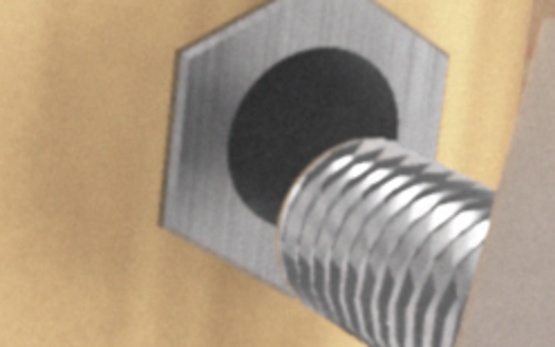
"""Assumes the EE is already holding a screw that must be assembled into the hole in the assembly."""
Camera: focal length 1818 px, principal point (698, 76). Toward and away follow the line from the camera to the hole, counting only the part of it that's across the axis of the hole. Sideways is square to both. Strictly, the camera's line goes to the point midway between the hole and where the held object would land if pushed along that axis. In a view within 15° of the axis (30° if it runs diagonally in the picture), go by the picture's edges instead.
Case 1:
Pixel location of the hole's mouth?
(315, 139)
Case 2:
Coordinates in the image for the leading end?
(356, 225)
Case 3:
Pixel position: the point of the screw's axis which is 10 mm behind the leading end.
(440, 274)
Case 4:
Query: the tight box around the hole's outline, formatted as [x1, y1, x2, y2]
[227, 47, 398, 229]
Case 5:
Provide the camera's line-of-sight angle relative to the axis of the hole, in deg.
32.9
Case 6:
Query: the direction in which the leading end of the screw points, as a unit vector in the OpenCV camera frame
[-0.63, -0.23, 0.74]
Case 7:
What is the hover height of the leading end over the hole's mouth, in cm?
1.15
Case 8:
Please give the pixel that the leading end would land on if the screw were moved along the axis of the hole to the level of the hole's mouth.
(272, 173)
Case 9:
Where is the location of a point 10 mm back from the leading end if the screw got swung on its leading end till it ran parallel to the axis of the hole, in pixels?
(440, 277)
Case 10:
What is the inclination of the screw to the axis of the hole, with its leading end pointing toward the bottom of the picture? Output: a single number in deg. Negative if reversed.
1.0
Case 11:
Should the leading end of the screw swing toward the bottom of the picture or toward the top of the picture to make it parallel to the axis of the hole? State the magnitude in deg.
1.0° up
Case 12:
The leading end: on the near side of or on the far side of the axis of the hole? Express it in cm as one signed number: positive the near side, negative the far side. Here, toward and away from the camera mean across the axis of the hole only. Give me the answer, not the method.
0.15
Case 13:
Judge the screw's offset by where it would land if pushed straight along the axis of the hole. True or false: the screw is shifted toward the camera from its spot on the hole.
True
